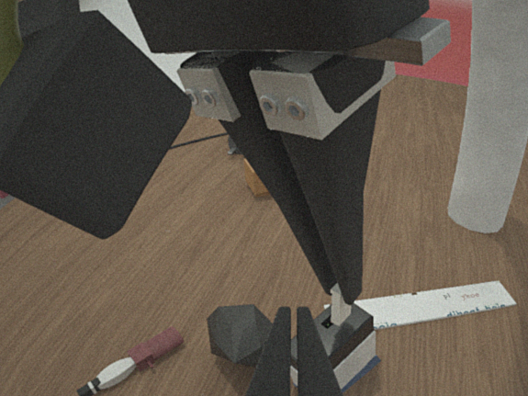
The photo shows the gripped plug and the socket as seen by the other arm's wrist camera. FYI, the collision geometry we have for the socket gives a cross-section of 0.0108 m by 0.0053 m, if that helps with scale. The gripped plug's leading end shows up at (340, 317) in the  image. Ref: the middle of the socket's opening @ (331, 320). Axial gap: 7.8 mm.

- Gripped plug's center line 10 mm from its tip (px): (341, 304)
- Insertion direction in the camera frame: [0.16, 0.62, 0.77]
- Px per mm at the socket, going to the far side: 1.6
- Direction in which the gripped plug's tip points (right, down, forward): [0.02, 0.69, 0.73]
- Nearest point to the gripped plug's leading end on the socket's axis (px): (329, 311)
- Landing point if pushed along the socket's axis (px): (342, 326)
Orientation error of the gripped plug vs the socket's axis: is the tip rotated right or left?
Left
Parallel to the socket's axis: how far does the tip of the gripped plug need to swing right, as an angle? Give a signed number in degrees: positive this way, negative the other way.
8
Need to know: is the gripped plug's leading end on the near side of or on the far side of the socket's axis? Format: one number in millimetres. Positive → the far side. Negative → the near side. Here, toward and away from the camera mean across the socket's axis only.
-5
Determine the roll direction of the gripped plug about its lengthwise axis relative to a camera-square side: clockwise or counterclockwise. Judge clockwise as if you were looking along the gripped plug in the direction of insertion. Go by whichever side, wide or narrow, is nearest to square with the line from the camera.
Clockwise
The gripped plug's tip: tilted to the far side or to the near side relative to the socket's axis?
Near side
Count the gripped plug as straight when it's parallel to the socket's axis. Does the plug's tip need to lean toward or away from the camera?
It needs to lean away from the camera.
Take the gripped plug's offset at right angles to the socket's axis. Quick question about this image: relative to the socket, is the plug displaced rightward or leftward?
It's displaced rightward.
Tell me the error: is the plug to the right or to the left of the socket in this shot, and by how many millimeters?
To the right, 5 millimeters
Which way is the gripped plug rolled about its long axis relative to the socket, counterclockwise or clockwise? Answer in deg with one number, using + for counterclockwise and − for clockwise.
8
